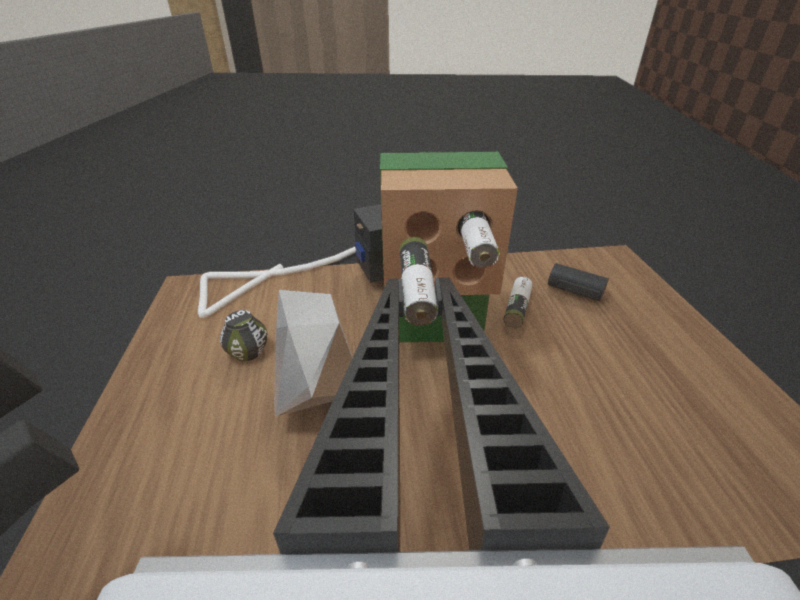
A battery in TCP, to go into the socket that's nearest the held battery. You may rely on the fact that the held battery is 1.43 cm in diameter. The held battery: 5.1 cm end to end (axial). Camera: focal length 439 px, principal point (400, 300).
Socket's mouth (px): (422, 228)
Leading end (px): (413, 248)
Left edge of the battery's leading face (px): (399, 250)
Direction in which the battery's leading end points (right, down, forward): [-0.04, -0.63, 0.78]
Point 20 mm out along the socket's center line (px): (425, 247)
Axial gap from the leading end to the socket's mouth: 10.7 mm
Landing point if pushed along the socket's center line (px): (412, 238)
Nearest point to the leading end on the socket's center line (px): (424, 238)

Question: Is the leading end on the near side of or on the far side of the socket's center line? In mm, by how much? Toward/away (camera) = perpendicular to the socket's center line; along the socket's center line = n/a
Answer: 5.4 mm to the far side

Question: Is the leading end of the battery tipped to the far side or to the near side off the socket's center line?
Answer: Near side

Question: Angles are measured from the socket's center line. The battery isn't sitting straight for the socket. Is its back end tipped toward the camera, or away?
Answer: Away
